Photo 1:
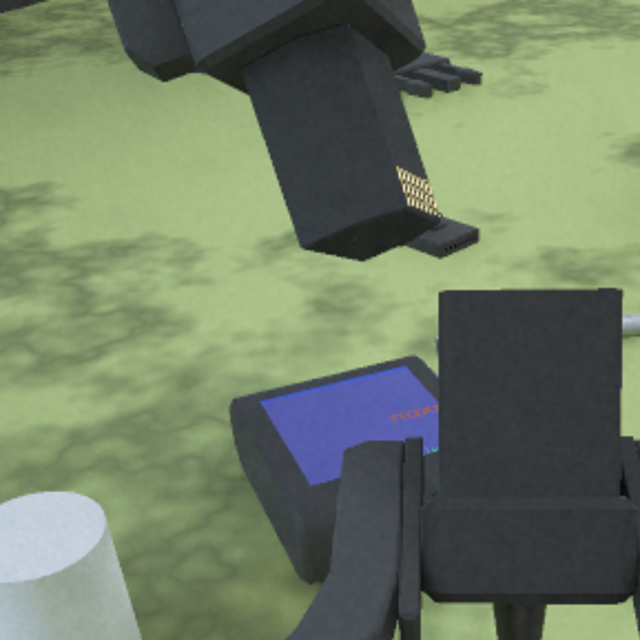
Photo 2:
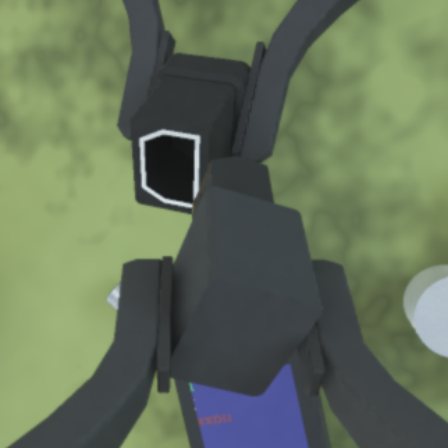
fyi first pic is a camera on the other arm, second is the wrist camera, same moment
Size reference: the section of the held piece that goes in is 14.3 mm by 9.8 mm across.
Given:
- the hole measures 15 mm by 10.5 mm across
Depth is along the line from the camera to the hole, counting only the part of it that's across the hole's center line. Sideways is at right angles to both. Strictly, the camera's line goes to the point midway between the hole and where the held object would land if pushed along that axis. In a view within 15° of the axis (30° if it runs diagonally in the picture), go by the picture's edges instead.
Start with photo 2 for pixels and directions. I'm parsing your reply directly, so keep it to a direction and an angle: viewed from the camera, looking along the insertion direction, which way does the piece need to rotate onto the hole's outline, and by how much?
counterclockwise 18°

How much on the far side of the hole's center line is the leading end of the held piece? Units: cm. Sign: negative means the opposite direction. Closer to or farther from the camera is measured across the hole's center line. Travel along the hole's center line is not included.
-0.7

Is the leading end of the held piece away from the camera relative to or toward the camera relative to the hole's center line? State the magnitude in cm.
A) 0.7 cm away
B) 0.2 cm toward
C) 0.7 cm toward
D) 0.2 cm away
C

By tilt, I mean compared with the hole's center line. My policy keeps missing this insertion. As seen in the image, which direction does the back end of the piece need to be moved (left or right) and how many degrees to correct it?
Left, 16 degrees

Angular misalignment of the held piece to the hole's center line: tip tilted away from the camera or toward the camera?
Away

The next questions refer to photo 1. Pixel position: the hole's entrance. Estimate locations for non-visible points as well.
(521, 309)

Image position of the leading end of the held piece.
(379, 237)

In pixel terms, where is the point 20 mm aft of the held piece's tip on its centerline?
(309, 26)

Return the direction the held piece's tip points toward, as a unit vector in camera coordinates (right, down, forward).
[0.32, 0.94, 0.07]

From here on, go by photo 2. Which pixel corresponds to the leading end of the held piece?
(226, 190)

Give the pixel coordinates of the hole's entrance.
(169, 168)

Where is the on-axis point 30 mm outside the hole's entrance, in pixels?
(108, 264)

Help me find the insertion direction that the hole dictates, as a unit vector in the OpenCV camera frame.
[0.36, -0.69, 0.63]

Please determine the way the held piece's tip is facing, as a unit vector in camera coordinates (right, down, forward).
[0.04, -0.71, 0.71]

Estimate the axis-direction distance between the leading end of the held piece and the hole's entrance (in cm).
0.6 cm

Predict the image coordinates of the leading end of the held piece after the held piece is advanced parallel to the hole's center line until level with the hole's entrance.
(235, 171)

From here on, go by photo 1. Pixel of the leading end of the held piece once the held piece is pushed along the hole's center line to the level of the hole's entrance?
(379, 307)

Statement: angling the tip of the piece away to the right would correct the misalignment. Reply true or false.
false

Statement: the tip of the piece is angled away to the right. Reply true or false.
true
